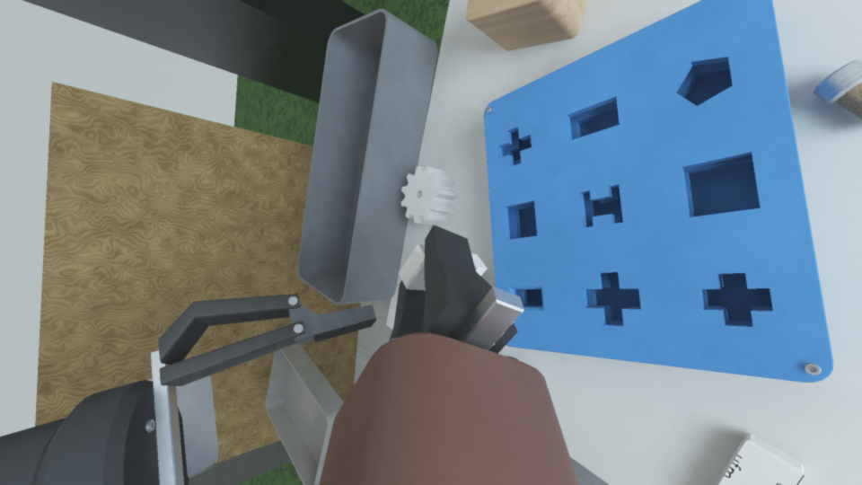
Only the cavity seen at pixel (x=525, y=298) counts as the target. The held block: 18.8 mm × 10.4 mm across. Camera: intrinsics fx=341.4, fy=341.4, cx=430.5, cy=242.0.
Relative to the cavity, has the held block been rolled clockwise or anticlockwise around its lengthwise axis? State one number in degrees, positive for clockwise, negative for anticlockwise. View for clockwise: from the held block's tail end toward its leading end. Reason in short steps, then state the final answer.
Across its leading end, its midline runs from (464, 284) to (482, 262)
Matched to the cavity, that would run from (461, 274) to (485, 273)
So it's rolled about 42° anticlockwise
So: -42
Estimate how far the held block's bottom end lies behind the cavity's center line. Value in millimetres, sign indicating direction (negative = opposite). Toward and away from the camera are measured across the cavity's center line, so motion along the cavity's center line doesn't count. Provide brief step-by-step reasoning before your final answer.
Leading end at (473, 274), cavity at (525, 298)
Gap along the axis ≈ 43.2 mm
Pushed straight in, it lands at (516, 272)
Its miss has a component of 6.3 px away from the viewer
Scale that way ≈ 1.44 px/mm
Offset = 6.3 / 1.44 = 4.4 mm
So: 4.4
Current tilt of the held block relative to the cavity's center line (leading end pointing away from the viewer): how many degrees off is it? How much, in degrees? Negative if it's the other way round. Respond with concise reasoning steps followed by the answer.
Leading end at (473, 274)
30 mm back along its center line: (431, 269)
If it were straight, that would be at (433, 275)
The difference has a component of 2.1 px away from the viewer
At about 1.49 px/mm, that's 2.1 / 1.49 = 1.4 mm
Its tail end leans asin(1.4 / 30) = 3° that way, so its leading end points toward the viewer
So: -3
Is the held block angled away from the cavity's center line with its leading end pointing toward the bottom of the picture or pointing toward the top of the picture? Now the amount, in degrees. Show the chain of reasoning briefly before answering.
Leading end at (473, 274)
30 mm back along its center line: (431, 269)
If it were straight, that would be at (433, 275)
The difference has a component of 7.1 px toward the top of the picture
At about 2.1 px/mm, that's 7.1 / 2.1 = 3.4 mm
Its tail end leans asin(3.4 / 30) = 7° that way, so its leading end points toward the bottom of the picture
So: 7° down
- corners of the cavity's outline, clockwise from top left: (511, 289), (539, 289), (541, 307), (512, 307)
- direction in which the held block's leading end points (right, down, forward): [0.75, 0.14, 0.65]
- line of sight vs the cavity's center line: 30°
